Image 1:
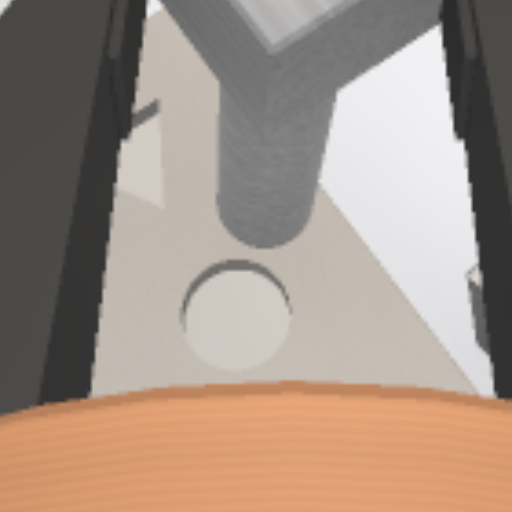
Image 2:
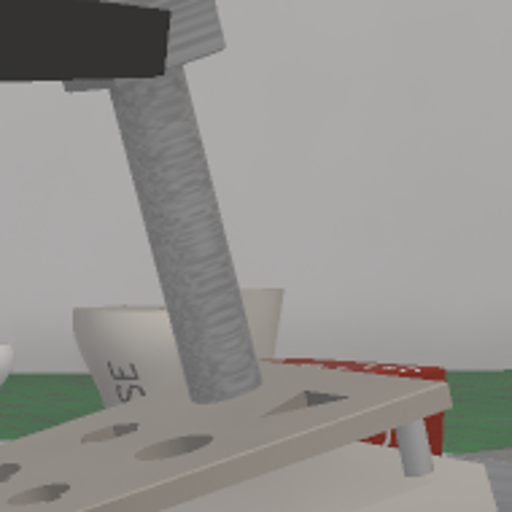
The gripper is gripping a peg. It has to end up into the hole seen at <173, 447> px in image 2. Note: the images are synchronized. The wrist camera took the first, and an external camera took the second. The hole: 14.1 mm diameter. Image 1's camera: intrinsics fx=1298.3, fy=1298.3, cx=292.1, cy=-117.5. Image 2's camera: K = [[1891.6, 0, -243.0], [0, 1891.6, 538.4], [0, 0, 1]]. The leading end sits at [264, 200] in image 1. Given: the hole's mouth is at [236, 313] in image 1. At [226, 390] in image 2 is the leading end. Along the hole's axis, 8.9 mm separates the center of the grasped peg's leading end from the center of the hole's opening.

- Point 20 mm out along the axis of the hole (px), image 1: [229, 267]
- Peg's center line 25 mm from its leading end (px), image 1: [273, 126]
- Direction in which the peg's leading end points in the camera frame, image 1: [-0.06, 0.54, 0.84]
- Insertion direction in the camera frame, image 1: [0.00, 0.55, 0.84]
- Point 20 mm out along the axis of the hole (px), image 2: [147, 339]
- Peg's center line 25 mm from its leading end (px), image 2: [190, 251]
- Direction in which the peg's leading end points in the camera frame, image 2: [0.31, 0.92, 0.26]
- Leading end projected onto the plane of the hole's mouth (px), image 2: [238, 440]
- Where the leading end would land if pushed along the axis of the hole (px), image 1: [266, 223]
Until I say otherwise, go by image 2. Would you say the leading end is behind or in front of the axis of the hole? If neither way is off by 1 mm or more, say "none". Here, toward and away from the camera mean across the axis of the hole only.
In front
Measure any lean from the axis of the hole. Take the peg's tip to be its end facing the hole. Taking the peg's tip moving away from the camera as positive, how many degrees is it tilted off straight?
3°
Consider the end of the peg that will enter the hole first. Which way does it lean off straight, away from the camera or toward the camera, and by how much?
Away from the camera, 3°
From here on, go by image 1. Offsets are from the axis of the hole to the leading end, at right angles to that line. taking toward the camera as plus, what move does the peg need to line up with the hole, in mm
+11.4 mm
